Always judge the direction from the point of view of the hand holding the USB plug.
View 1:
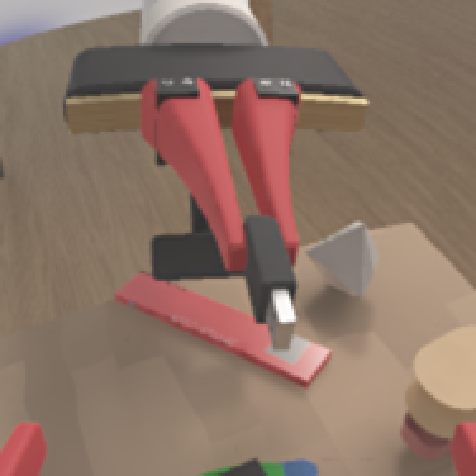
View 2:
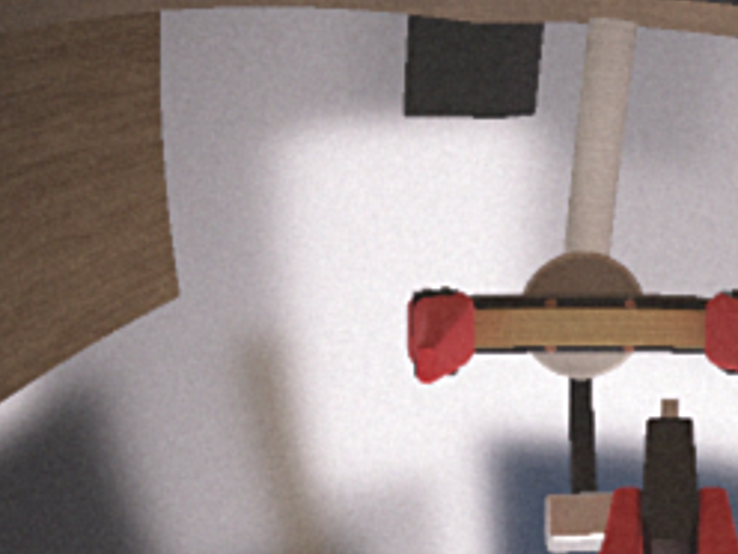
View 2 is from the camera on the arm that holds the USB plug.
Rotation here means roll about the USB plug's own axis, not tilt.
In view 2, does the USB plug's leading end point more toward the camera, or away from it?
away
